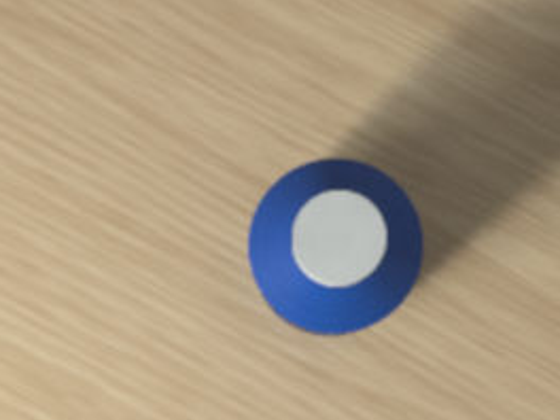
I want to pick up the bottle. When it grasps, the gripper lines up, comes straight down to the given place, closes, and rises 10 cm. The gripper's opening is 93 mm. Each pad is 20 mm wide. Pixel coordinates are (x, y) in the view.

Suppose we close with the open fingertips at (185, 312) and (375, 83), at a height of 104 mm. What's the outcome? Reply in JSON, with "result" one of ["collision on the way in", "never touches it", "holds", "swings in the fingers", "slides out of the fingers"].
{"result": "slides out of the fingers"}
